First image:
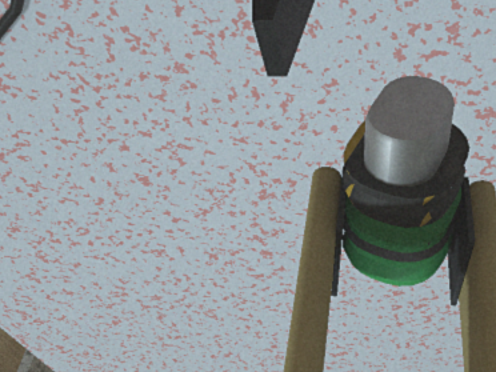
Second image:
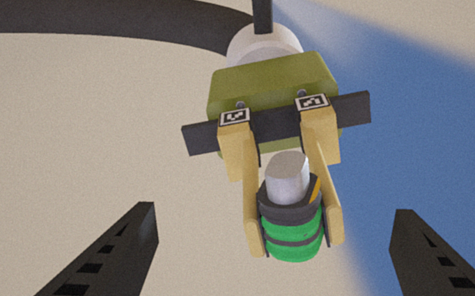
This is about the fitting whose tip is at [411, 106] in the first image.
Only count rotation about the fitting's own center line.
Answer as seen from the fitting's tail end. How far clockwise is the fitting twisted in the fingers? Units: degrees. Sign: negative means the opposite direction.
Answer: -20.3
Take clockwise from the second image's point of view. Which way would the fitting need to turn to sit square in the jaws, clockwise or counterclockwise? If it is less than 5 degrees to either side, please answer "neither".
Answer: counterclockwise
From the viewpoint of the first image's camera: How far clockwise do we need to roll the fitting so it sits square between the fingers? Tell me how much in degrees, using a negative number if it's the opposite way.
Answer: -20.3
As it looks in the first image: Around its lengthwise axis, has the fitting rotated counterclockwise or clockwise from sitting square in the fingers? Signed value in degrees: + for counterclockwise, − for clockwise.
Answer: -20.3
